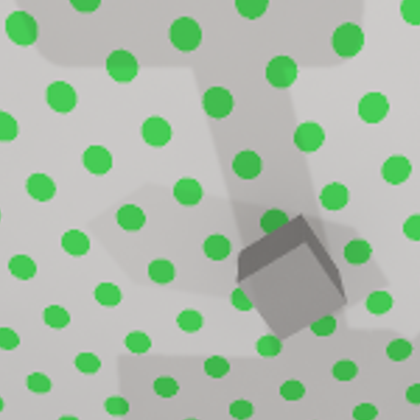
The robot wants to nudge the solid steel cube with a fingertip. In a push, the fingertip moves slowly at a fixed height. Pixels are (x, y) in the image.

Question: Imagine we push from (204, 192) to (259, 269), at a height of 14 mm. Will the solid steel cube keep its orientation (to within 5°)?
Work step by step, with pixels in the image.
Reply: In the image, it goes mostly down.
The center of mass is at (290, 276). Projected to the push's height, it's at (291, 280).
The push's line passes left of the center of mass.
Pushing down, left of the center of mass, turns it counterclockwise.
Answer: No.
